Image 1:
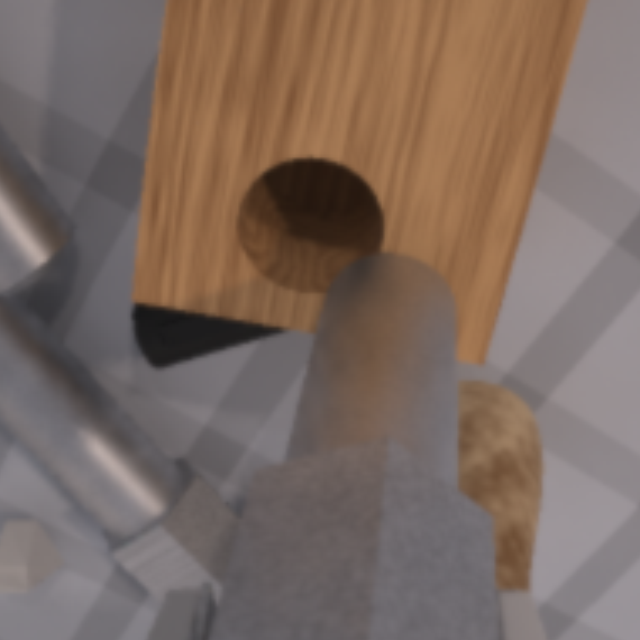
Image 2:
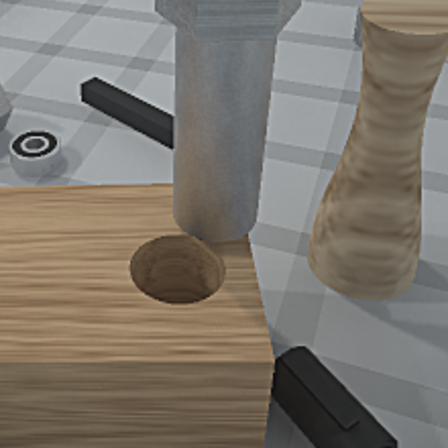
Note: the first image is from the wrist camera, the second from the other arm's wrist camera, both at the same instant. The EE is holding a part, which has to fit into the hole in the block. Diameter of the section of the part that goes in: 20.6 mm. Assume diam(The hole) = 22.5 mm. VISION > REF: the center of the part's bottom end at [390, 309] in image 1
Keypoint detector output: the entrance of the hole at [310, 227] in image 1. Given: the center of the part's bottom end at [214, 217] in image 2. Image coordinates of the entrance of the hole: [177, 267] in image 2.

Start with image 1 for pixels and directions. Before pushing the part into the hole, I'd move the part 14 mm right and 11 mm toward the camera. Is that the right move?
Not yet. That move goes the wrong way. Swing the part's tail end 2° right, pivoting on its tip. Move the part 14 mm left and 11 mm toward the camera. Then push it straight in.
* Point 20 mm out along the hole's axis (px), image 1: [298, 281]
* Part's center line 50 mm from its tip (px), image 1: [367, 502]
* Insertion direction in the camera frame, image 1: [0.00, -0.57, 0.82]
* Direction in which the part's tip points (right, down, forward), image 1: [0.04, -0.56, 0.83]
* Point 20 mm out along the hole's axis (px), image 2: [178, 202]
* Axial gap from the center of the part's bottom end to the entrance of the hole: 3 mm
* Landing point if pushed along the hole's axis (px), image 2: [213, 225]
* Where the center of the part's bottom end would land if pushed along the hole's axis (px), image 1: [390, 302]

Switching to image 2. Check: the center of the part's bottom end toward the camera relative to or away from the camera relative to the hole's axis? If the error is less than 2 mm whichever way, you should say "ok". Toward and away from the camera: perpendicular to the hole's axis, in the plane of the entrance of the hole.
Away

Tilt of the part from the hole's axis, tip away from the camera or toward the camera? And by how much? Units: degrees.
Away, 2°
